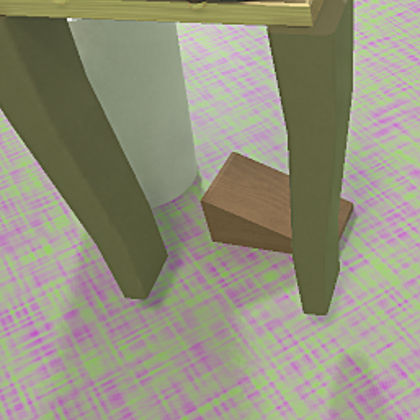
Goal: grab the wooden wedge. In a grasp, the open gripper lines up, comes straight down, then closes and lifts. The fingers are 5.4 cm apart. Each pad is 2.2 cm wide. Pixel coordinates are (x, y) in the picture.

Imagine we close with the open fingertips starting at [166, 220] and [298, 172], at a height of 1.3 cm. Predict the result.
It slips out of the fingers as they lift.
